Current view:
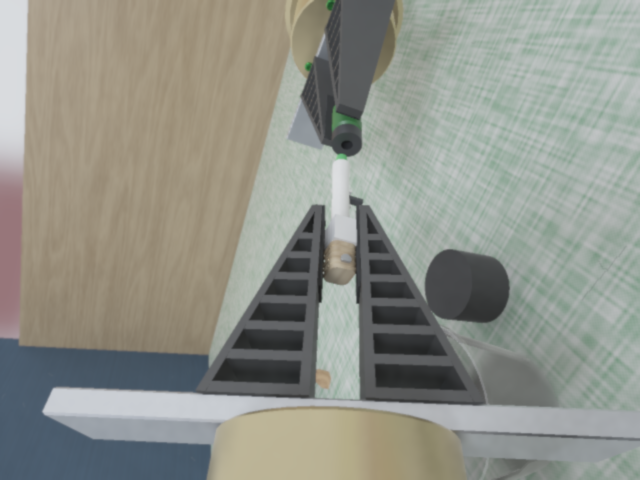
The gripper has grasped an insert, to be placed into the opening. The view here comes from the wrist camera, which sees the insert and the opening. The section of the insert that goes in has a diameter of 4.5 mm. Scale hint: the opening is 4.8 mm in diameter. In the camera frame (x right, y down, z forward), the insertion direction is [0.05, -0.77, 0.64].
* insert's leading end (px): (341, 158)
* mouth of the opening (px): (346, 145)
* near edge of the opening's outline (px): (346, 140)
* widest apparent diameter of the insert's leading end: 11 px
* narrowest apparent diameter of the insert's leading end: 9 px
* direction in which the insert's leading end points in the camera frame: [0.05, -0.77, 0.64]
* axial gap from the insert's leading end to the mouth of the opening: 5.0 mm
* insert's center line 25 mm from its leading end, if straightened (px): (340, 204)
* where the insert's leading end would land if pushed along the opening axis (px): (341, 150)

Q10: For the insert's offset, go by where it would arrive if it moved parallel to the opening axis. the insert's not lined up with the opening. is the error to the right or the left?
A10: to the left

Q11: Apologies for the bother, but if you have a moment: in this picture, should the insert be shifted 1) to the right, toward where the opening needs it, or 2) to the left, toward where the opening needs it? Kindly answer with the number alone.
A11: 1

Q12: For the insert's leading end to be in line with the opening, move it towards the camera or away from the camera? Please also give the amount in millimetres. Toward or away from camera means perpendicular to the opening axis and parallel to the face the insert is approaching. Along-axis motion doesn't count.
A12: 2.5 mm towards

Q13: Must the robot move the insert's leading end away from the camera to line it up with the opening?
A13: no
